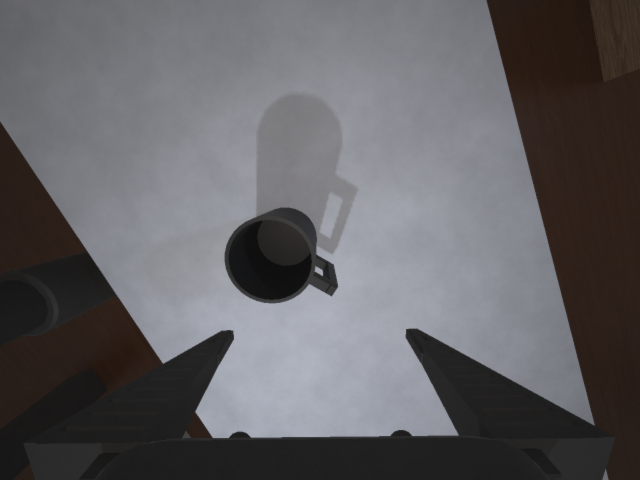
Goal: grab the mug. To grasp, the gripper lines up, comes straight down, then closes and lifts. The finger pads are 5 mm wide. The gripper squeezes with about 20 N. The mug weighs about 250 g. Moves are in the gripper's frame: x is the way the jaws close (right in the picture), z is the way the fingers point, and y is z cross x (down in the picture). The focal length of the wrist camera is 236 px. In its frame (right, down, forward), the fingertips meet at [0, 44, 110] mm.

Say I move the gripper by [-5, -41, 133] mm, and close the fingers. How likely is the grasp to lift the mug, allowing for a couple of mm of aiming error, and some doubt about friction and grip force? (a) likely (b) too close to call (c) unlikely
c

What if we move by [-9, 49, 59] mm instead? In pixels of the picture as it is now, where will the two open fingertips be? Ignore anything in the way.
[254, 346] and [361, 345]

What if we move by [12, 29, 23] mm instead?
[273, 355] and [409, 354]
